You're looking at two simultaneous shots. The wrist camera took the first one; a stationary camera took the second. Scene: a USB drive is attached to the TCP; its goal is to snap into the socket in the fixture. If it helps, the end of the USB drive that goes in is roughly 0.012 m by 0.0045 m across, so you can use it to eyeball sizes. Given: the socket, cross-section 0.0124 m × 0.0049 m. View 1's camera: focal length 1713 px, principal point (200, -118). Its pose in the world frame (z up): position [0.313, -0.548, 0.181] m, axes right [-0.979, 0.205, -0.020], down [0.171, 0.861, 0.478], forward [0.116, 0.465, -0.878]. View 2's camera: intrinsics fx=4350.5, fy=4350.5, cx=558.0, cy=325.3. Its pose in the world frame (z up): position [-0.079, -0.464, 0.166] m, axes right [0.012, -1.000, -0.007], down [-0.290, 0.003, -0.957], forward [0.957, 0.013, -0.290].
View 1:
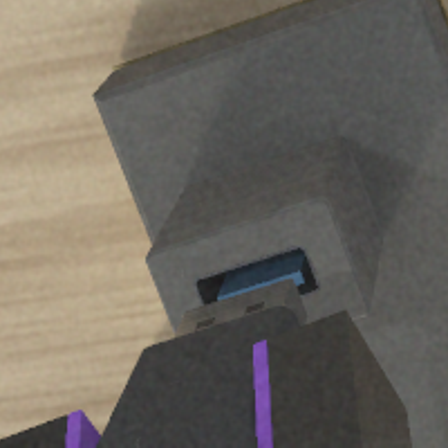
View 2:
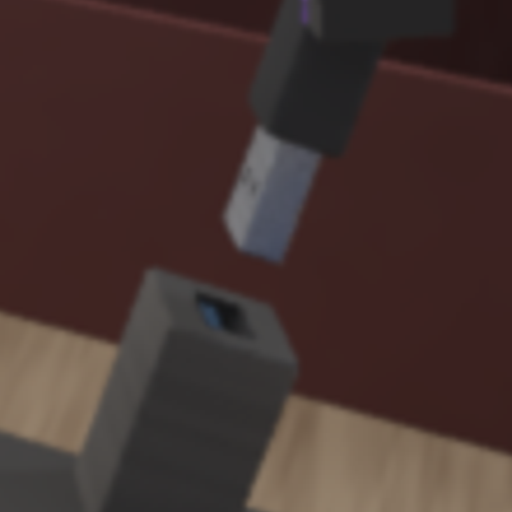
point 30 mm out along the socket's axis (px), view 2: (328, 36)
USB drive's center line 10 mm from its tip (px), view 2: (286, 148)
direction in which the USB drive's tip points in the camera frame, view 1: [0.17, -0.15, 0.98]
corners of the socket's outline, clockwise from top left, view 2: (193, 290), (239, 305), (254, 340), (207, 325)
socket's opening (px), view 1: (256, 285)
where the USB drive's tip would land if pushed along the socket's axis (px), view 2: (224, 315)
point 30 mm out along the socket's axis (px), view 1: (211, 410)
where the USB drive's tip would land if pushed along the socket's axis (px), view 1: (256, 284)
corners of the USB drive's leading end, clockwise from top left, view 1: (184, 310), (293, 276), (308, 317), (200, 350)
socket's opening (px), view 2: (223, 315)
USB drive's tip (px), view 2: (252, 241)
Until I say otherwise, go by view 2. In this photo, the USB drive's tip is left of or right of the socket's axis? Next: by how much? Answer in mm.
0.1 mm right
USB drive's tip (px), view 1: (246, 313)
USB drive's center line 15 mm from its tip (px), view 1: (223, 377)
